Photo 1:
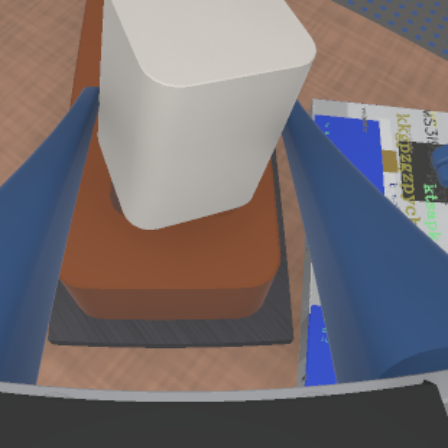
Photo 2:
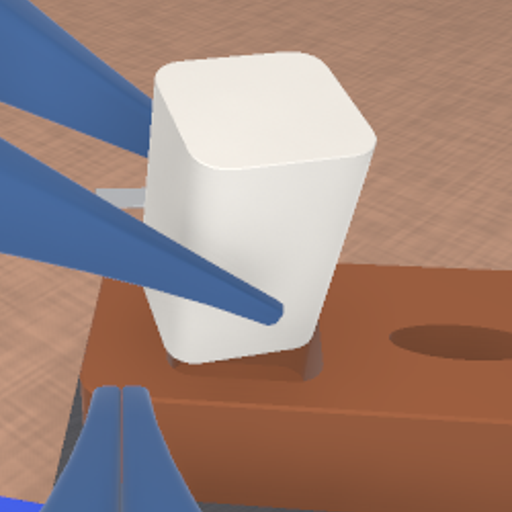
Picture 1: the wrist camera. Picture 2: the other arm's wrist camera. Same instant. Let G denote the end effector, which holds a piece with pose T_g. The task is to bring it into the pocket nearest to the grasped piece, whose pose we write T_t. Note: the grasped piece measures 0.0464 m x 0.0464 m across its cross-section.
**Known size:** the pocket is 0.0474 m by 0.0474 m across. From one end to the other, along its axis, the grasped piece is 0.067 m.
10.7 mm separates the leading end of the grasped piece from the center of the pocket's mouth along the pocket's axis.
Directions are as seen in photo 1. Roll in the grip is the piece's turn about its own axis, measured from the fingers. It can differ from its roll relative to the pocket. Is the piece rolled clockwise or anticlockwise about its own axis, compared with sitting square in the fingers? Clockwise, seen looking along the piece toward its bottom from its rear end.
Anticlockwise
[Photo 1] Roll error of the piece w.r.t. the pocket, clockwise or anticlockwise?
Anticlockwise
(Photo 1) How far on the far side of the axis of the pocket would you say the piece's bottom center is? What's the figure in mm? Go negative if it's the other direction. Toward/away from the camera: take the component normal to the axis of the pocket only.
-7
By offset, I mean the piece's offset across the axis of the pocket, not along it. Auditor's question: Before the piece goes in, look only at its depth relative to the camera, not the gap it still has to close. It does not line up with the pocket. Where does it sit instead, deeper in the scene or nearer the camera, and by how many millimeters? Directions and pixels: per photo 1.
Nearer the camera, 7 mm
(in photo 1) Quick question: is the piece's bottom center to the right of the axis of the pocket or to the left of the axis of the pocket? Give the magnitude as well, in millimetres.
1 mm left
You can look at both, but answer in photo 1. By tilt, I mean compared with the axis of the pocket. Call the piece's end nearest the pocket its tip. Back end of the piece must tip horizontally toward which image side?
Left
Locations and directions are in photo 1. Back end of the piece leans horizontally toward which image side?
Right
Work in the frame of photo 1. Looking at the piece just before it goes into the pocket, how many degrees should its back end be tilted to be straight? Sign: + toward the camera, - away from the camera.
+4.2°
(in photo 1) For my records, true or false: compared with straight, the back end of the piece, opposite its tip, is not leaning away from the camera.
False
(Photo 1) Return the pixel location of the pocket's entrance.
(176, 159)
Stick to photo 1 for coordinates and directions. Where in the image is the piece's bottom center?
(174, 161)
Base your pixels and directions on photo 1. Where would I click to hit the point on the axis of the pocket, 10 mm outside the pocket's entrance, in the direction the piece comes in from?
(175, 145)
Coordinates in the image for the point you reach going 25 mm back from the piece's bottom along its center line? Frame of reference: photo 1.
(185, 115)
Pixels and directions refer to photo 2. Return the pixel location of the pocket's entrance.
(244, 330)
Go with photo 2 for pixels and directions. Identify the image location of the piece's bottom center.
(223, 301)
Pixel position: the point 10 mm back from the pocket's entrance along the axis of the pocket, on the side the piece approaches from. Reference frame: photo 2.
(247, 304)
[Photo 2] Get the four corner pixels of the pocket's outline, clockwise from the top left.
(175, 284), (316, 291), (325, 383), (164, 374)
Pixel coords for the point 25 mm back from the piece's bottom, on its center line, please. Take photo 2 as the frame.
(236, 238)
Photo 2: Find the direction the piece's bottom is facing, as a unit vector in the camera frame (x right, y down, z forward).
[-0.04, 0.61, 0.79]
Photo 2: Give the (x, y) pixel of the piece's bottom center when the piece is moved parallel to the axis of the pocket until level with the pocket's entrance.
(221, 329)
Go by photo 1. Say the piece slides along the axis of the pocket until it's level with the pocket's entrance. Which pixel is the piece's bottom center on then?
(175, 176)
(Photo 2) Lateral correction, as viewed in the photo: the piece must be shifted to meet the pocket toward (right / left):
Right
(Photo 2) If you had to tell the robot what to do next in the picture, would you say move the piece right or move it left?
I'd say move it right.
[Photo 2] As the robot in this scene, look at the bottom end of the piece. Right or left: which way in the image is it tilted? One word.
left
